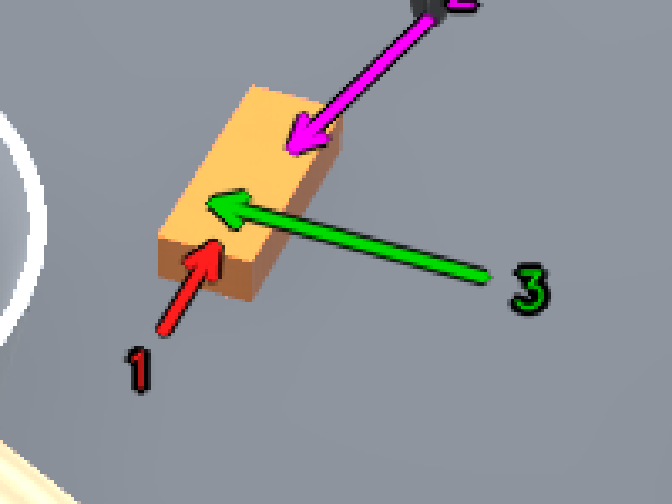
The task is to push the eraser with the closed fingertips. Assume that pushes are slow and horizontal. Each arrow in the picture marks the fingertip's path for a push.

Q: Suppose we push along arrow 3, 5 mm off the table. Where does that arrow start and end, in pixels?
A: From (483, 277) to (214, 203)

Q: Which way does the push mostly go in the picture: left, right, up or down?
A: left

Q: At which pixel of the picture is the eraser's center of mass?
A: (251, 191)

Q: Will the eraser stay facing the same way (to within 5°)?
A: No.
